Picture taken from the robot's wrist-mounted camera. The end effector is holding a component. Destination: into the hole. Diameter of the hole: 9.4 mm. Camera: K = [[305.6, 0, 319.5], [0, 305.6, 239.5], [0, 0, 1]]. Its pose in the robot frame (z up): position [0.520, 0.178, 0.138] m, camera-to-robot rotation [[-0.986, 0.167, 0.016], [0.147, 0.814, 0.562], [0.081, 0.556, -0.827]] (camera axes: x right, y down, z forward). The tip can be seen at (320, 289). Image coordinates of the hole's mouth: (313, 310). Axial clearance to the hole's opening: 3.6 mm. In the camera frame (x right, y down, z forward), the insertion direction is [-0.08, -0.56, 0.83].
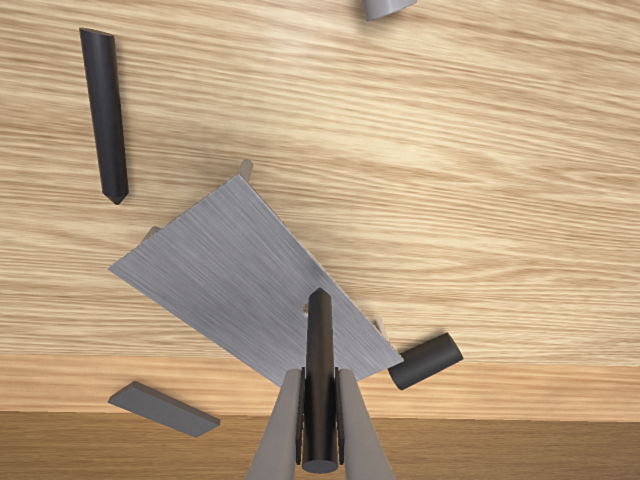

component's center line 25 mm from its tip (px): (320, 341)
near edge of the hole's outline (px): (312, 302)
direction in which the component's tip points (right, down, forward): [0.00, -0.59, 0.81]
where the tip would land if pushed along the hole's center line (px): (319, 283)
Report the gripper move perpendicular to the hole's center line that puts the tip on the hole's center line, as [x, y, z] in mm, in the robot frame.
[4.9, 15.1, 0.0]
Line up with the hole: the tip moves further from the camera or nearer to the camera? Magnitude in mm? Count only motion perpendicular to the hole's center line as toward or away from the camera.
15.5 mm further
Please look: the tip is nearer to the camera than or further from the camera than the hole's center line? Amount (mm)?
15.5 mm nearer
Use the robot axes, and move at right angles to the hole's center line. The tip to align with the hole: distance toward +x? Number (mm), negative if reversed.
4.9
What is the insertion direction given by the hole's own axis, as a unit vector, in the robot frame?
[0.00, 0.00, -1.00]
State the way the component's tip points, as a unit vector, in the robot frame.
[-0.09, -0.02, -1.00]
